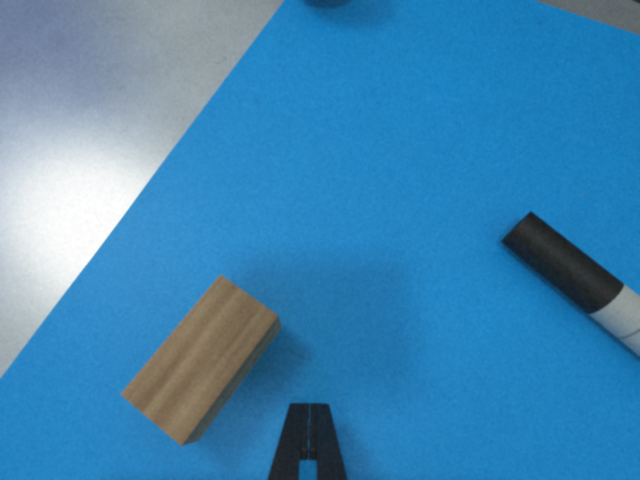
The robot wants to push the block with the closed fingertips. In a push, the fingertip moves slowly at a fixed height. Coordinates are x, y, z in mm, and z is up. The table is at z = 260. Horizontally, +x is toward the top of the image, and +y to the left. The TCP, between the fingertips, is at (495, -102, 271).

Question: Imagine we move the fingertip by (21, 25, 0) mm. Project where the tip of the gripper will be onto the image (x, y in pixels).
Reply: (237, 340)

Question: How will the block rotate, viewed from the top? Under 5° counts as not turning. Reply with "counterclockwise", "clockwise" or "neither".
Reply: counterclockwise

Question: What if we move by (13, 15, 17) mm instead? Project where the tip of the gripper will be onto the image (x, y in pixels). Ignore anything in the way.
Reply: (260, 360)

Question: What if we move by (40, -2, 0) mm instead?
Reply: (315, 286)

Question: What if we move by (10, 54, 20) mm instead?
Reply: (119, 368)

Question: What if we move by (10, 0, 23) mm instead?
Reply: (309, 370)
